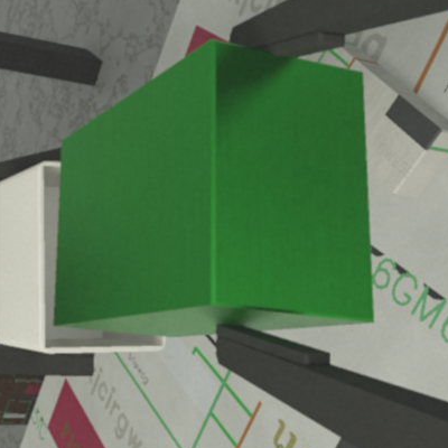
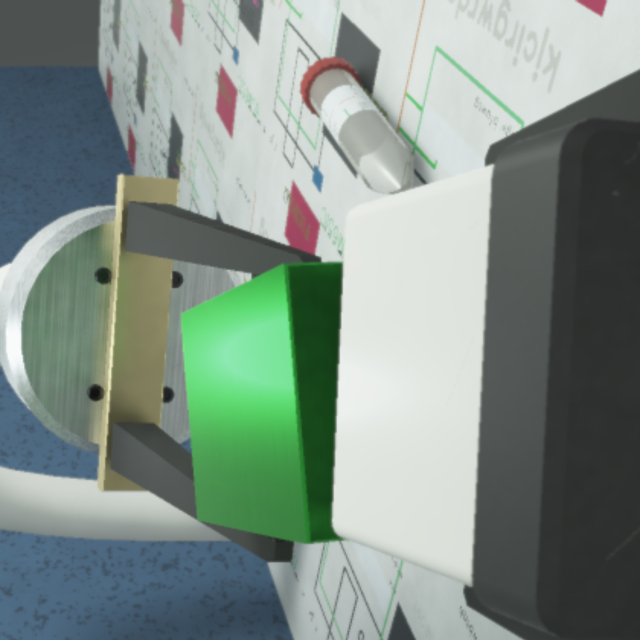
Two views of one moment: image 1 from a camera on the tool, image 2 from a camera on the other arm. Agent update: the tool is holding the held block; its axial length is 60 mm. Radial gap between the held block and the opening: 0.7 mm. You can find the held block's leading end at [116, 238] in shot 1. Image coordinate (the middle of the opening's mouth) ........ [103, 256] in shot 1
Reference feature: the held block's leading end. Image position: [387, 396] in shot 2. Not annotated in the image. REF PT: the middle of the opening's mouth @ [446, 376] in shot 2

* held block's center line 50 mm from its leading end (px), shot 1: [255, 192]
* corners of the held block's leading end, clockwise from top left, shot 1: [62, 143], [172, 161], [170, 335], [54, 324]
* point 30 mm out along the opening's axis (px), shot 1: [165, 249]
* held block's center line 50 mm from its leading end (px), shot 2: [273, 409]
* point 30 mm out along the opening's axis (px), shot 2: [351, 373]
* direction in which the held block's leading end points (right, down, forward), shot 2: [0.20, -0.04, -0.98]
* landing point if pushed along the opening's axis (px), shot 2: [429, 399]
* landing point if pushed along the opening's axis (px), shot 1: [93, 242]

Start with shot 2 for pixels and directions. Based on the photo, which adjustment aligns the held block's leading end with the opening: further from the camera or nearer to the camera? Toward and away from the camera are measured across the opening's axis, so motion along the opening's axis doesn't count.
further

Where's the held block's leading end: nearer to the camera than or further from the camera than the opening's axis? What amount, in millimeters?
nearer, 2.4 mm

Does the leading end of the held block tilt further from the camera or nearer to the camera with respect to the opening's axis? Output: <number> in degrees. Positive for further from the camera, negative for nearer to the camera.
-2

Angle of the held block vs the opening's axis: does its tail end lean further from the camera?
yes

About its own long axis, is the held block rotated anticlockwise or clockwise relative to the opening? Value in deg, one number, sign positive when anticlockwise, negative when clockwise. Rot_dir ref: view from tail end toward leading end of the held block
-6

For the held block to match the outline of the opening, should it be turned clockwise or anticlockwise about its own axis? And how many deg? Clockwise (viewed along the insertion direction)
anticlockwise, 6°

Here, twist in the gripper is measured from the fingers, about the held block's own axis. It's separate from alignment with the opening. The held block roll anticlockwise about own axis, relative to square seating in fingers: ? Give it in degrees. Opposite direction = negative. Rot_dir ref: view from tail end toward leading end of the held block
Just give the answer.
-6

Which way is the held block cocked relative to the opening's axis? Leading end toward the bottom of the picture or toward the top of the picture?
up

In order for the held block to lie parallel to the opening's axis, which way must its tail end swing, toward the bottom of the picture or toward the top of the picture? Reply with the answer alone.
up
